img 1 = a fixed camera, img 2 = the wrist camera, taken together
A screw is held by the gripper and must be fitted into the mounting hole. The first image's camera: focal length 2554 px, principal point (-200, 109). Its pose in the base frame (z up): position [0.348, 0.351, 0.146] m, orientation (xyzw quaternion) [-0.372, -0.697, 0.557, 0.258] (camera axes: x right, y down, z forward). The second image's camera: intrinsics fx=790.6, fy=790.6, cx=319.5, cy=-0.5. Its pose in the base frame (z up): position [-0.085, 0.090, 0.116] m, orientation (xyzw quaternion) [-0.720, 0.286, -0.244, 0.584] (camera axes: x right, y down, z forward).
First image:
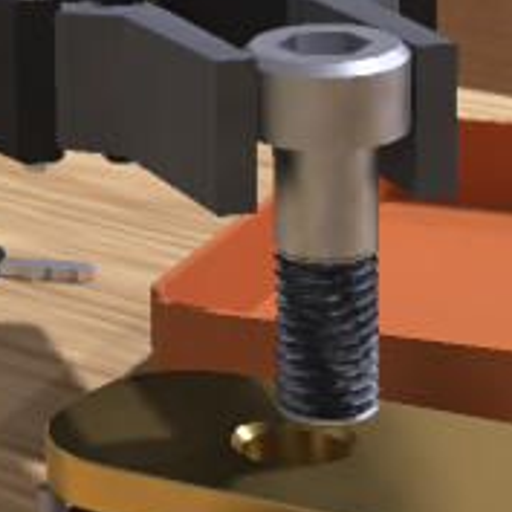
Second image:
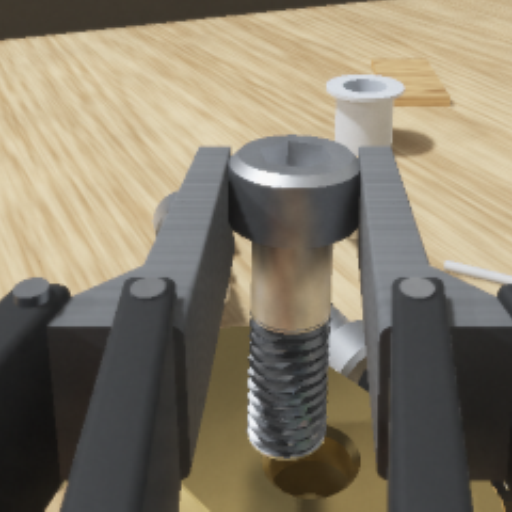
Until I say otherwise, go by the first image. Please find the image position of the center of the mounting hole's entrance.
(295, 441)
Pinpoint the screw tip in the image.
(327, 407)
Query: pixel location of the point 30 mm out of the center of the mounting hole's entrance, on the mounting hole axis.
(294, 256)
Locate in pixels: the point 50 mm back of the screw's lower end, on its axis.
(324, 97)
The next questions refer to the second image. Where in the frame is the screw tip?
(286, 433)
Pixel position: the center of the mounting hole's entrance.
(311, 458)
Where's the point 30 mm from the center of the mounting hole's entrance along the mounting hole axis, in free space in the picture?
(313, 324)
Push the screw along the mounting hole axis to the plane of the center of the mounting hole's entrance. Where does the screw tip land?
(286, 456)
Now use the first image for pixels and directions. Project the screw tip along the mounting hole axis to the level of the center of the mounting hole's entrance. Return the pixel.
(327, 438)
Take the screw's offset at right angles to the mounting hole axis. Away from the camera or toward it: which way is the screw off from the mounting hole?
away
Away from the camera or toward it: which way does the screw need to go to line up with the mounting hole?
toward
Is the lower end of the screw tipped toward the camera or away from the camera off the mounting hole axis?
Away
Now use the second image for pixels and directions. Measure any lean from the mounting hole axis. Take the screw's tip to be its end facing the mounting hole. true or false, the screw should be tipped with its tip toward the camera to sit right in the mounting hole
false
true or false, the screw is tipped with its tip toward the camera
true
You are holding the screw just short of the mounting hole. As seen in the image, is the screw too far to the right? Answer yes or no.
No
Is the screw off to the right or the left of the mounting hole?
It's off to the left.
